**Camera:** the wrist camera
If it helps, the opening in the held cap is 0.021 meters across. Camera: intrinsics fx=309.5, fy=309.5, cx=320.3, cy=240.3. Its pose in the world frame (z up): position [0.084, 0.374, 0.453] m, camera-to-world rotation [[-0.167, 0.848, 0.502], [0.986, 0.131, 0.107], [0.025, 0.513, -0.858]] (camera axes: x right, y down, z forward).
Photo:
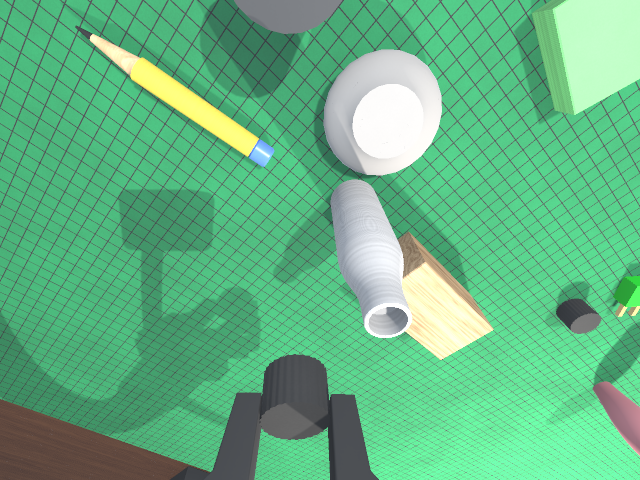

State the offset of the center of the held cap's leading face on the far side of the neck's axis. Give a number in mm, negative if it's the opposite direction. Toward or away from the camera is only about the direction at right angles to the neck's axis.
16.3
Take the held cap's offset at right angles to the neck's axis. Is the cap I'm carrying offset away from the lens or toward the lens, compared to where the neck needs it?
It's offset away from the lens.
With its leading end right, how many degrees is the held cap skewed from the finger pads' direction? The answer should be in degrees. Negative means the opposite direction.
-2
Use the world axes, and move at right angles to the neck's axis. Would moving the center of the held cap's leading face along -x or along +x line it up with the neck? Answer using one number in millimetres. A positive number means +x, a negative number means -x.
-26.2
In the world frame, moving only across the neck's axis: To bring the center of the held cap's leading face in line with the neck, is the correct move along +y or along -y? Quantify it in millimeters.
+y, 33.4 mm
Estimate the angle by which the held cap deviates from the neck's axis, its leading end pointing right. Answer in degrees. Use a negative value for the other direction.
-2
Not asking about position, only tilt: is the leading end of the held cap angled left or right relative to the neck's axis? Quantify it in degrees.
left, 2°
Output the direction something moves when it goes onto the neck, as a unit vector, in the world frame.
[0.00, 0.00, -1.00]
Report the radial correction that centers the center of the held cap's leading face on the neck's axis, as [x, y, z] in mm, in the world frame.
[-26.2, 33.4, 0.0]
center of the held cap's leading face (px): [295, 374]
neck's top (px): [388, 321]
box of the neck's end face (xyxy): [363, 303, 412, 338]
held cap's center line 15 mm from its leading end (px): [295, 411]
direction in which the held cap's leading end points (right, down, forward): [-0.07, -0.53, 0.84]
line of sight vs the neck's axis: 47°
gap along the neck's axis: 8.2 mm
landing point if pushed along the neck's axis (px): [296, 357]
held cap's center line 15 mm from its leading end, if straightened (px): [293, 410]
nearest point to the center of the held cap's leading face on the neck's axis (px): [392, 337]
